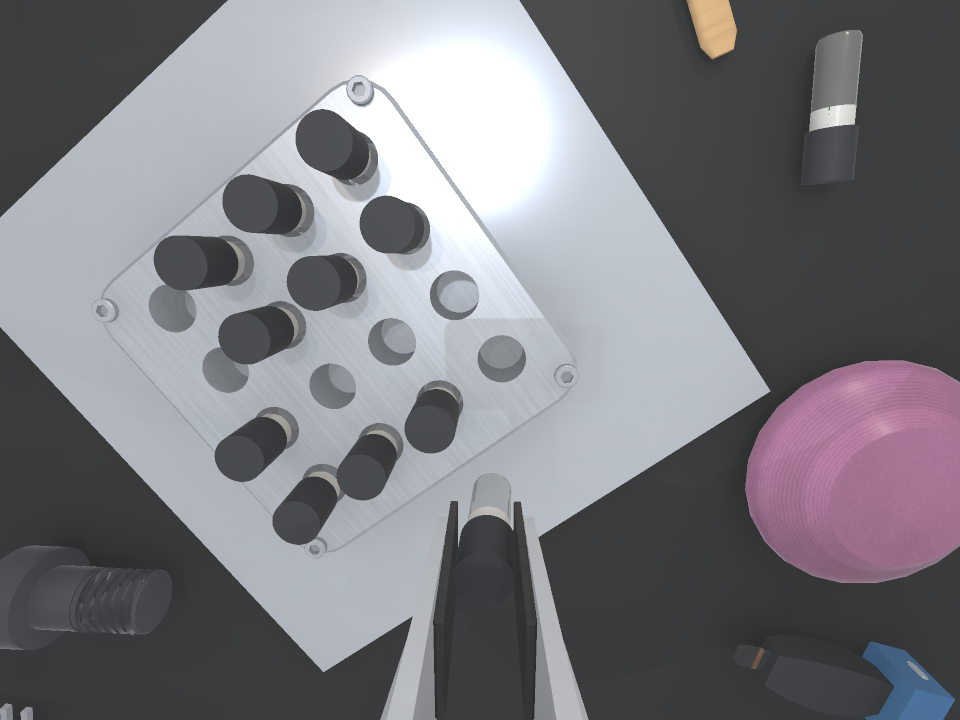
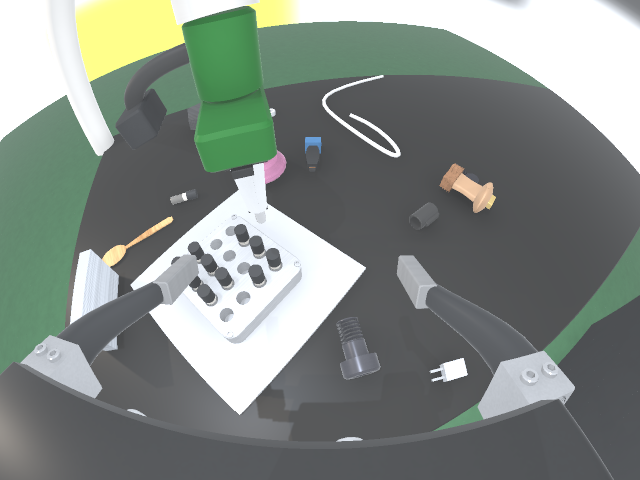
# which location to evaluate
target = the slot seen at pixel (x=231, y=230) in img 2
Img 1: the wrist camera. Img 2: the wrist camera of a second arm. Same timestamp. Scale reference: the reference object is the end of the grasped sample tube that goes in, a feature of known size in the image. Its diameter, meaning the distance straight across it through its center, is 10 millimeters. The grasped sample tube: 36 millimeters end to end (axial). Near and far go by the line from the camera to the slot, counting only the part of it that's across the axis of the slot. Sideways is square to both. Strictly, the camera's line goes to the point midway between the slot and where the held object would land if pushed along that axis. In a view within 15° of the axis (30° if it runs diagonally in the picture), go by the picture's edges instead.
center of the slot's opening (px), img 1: (501, 359)
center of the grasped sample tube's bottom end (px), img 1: (492, 488)
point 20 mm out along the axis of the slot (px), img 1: (502, 378)
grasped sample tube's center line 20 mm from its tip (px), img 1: (488, 532)
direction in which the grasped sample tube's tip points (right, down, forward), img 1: [0.07, -0.24, 0.97]
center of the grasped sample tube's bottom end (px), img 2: (261, 219)
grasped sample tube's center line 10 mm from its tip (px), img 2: (259, 213)
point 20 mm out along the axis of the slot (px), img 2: (226, 218)
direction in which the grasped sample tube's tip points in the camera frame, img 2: [-0.03, 0.54, 0.84]
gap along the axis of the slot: 10 mm
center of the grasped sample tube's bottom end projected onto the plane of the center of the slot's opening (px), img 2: (262, 225)
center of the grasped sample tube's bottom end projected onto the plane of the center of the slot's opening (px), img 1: (492, 472)
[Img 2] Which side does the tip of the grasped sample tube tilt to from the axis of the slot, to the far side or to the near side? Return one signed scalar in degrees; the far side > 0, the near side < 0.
+2
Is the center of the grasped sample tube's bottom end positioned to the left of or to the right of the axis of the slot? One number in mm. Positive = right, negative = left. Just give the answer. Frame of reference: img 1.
-3
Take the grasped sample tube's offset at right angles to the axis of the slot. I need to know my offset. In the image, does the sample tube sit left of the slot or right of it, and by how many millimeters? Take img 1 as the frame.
Left of it, 3 mm
